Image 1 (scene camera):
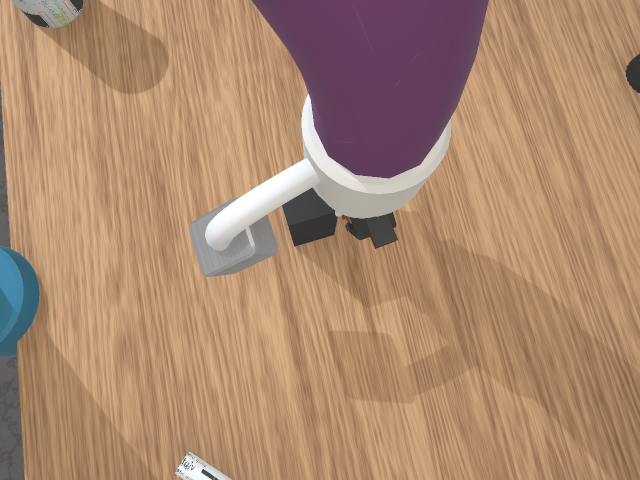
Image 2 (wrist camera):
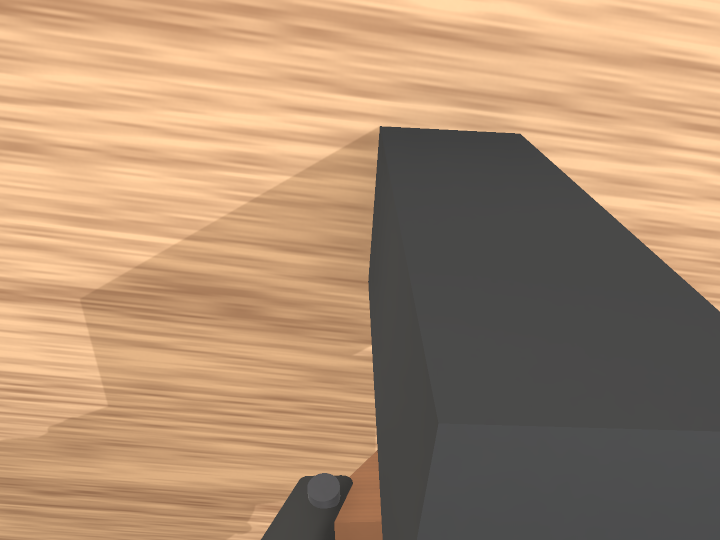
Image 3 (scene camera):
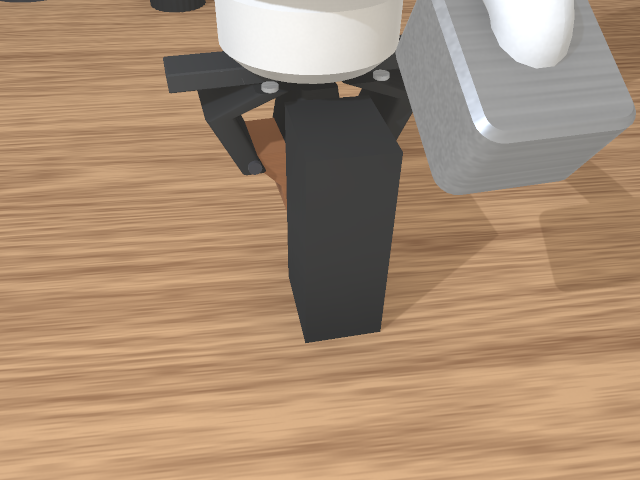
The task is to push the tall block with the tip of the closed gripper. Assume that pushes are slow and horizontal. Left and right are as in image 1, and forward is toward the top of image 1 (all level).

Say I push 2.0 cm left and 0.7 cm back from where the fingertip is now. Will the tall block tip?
No
